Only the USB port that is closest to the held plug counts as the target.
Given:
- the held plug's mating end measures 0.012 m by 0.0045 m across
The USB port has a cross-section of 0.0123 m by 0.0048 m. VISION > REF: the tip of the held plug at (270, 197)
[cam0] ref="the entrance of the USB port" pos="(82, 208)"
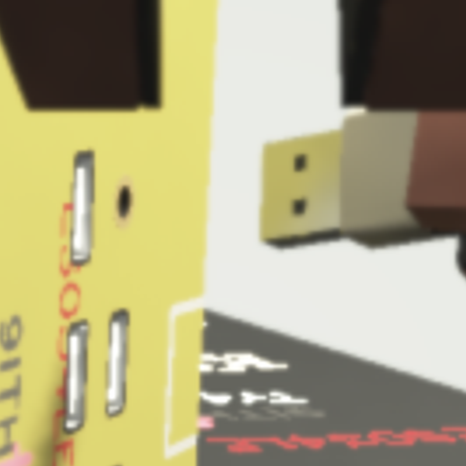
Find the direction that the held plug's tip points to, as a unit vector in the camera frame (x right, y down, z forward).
[-0.80, 0.08, 0.60]

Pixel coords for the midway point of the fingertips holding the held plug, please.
(451, 176)

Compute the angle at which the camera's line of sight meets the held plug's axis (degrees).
56

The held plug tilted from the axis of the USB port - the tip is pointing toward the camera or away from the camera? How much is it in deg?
17° away

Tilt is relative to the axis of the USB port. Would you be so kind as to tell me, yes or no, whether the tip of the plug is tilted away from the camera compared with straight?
Yes

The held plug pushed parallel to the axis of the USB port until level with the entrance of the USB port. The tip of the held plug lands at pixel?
(83, 183)

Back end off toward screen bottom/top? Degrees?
Toward screen top, 12°

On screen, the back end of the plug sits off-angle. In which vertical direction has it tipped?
Up

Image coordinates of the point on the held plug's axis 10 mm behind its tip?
(342, 184)

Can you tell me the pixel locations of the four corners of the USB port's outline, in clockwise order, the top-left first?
(76, 157), (92, 156), (88, 257), (72, 260)

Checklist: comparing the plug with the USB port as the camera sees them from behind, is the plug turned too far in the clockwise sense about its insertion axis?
Yes

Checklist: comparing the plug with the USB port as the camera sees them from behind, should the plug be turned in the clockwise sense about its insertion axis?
No

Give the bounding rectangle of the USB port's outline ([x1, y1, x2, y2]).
[72, 156, 92, 260]

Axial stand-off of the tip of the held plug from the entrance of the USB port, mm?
23.9 mm

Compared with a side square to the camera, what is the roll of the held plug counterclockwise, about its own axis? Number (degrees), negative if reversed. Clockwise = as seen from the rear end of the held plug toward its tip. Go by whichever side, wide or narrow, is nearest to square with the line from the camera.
-20

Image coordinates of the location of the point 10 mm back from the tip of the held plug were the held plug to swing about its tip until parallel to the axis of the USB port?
(352, 203)
